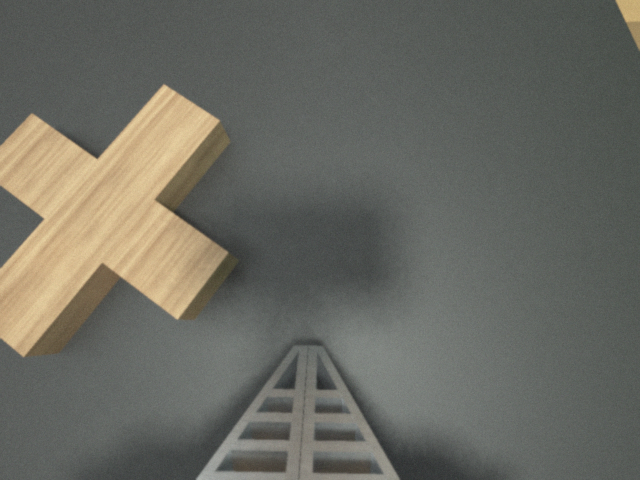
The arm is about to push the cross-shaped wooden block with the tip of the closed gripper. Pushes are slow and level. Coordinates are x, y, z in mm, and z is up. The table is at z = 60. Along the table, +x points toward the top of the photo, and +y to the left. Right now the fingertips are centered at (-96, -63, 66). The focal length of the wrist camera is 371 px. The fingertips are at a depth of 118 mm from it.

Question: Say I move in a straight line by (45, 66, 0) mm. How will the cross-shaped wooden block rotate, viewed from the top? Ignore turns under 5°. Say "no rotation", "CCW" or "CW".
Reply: no rotation

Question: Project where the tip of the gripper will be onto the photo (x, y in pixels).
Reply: (118, 222)

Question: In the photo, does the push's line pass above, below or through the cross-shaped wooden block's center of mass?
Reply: Through it

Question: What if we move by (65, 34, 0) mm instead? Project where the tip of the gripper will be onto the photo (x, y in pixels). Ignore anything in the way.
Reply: (215, 167)
